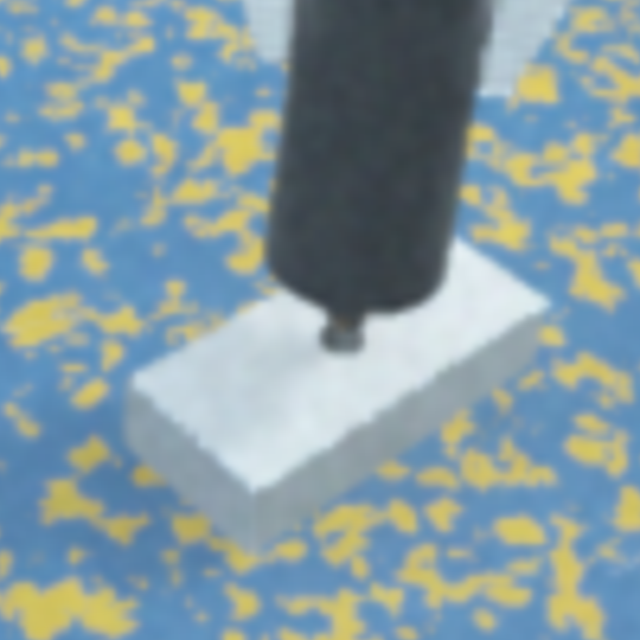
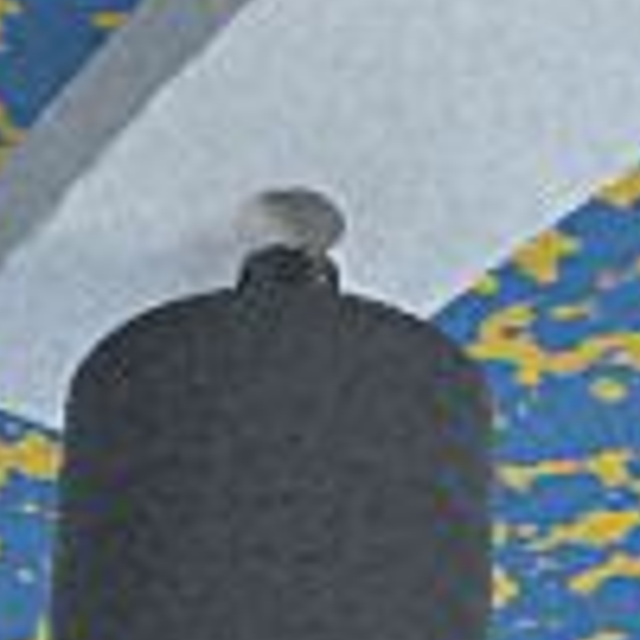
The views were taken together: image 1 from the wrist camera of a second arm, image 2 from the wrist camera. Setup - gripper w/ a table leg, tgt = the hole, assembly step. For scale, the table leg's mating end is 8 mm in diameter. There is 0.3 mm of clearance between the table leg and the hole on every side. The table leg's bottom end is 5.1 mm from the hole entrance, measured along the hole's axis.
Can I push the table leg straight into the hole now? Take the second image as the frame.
Yes. It's lined up and straight, so guide it straight in.
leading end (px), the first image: (346, 317)
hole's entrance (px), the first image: (341, 338)
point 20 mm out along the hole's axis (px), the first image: (355, 251)
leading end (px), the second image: (288, 273)
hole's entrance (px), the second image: (289, 225)
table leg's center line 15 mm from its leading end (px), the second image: (279, 429)
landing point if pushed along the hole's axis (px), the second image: (292, 225)
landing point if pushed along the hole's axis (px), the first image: (343, 339)
